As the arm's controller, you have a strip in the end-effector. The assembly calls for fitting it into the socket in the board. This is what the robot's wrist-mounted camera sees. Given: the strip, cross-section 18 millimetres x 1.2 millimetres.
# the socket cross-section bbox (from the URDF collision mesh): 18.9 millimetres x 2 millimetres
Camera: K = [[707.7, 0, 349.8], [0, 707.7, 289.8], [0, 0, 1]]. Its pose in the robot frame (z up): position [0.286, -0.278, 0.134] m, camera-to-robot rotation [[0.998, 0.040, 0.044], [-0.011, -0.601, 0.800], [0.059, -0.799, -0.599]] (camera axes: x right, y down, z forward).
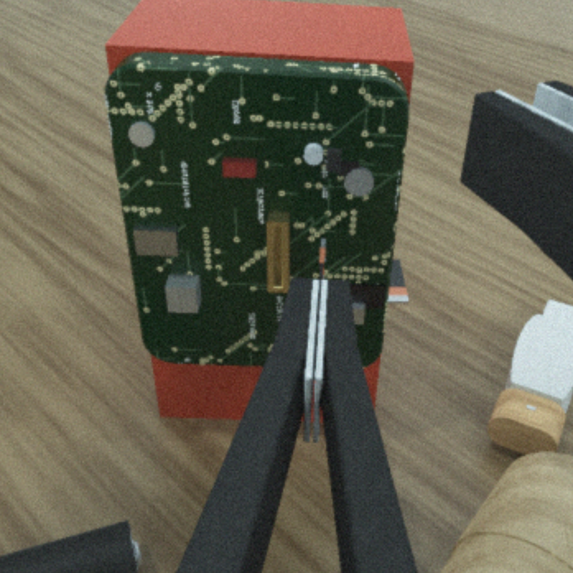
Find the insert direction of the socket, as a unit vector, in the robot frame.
[0.00, 1.00, 0.00]
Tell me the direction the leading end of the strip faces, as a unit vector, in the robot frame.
[0.02, 1.00, 0.04]
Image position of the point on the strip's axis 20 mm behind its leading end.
(318,317)
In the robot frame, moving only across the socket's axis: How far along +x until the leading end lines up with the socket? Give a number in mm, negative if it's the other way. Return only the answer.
-11.8
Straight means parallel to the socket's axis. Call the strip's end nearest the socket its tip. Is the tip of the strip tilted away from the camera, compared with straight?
No
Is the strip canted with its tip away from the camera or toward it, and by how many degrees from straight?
Tip toward the camera, 3°
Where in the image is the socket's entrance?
(278,258)
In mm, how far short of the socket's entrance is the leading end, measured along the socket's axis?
2.4 mm
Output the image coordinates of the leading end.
(322,266)
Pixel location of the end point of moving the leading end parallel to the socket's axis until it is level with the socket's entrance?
(322,261)
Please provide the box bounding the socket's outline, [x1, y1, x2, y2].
[273, 227, 281, 287]
